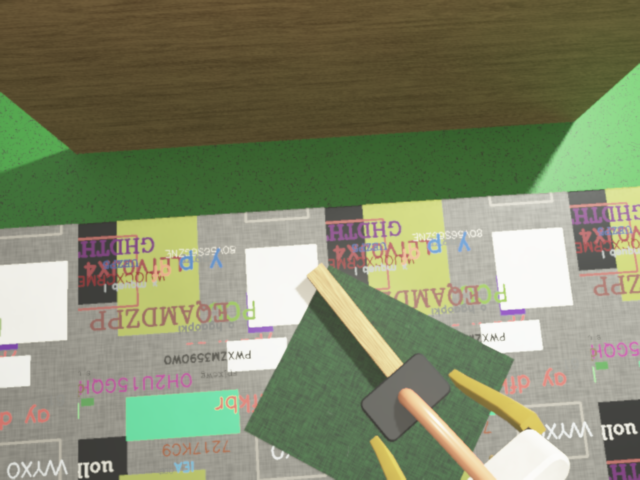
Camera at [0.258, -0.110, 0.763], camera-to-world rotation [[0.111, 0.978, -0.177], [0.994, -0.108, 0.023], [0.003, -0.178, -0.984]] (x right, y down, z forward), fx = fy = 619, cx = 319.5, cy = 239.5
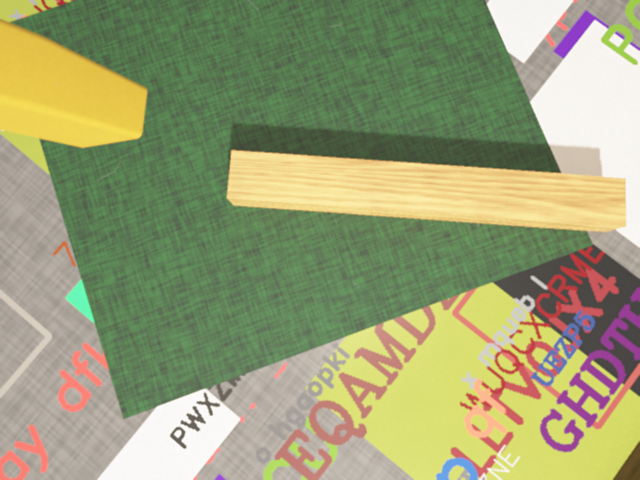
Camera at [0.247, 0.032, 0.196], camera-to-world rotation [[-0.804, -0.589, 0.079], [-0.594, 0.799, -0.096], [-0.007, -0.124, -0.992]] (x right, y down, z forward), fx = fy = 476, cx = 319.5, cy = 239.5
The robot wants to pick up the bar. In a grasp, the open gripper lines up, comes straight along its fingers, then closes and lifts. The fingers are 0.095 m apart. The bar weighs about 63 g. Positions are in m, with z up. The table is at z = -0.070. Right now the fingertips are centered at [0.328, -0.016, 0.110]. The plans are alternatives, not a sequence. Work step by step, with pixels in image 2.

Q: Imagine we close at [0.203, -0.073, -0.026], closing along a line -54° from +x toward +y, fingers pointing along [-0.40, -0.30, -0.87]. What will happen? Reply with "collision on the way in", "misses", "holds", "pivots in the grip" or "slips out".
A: Open fingertips: [521, 83] and [532, 277]
Their height above the table: 0.044 m
Way in: clear.
Between the pads: nothing. They close 0.023 m short of it.
Answer: misses

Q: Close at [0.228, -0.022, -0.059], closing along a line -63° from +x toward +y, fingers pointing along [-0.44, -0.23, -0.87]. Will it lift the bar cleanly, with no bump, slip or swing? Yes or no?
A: Open fingertips: [398, 328] and [422, 156]
Their height above the table: 0.011 m
Way in: clear.
The fingers overlap it by 0.015 m from their tips.
Width at the pads: 0.025 m
Once gripped, the pads press on it head-on.
Weight: about 63 g
Center of mass: [422, 192]
The pads can hold that.
Answer: Yes

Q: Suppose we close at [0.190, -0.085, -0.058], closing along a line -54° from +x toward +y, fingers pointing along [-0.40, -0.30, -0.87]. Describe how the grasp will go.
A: Open fingertips: [529, 105] and [539, 276]
Their height above the table: 0.012 m
Way in: clear.
The fingers overlap it by 0.013 m from their tips.
Width at the pads: 0.026 m
Once gripped, the pads press on it head-on.
Weight: about 63 g
Center of mass: [422, 192]
The pads can hold that.
Answer: It's held firmly, and lifts cleanly.

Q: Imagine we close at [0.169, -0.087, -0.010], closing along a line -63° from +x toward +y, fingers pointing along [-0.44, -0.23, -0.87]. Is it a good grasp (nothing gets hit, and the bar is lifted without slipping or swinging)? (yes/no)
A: Open fingertips: [617, 296] and [635, 87]
Their height above the table: 0.060 m
Way in: clear.
Between the pads: nothing. They close 0.042 m short of it.
Answer: no

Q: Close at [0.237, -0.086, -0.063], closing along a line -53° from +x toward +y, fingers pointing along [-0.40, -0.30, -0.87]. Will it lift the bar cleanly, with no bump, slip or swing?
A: Open fingertips: [459, 61] and [467, 224]
Their height above the table: 0.007 m
Way in: clear.
The fingers overlap it by 0.020 m from their tips.
Width at the pads: 0.028 m
Once gripped, the pads press on it about 5° from head-on.
Weight: about 63 g
Center of mass: [422, 192]
The pads can hold that.
Answer: Yes.

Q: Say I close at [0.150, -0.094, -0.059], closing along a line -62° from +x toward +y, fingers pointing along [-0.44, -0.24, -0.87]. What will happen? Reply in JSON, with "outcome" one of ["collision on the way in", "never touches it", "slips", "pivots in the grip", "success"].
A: Open fingertips: [600, 306] and [612, 134]
Their height above the table: 0.011 m
Way in: clear.
The fingers overlap it by 0.014 m from their tips.
Width at the pads: 0.026 m
Once gripped, the pads press on it head-on.
Weight: about 63 g
Center of mass: [422, 192]
The pads can hold that.
Answer: {"outcome": "success"}
